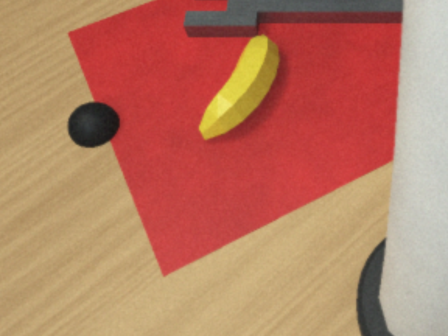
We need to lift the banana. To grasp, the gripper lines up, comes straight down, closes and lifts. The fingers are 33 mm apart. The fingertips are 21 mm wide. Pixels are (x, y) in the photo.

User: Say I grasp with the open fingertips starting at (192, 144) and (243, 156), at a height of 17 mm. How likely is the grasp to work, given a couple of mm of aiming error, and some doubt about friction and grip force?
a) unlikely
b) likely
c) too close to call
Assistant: a
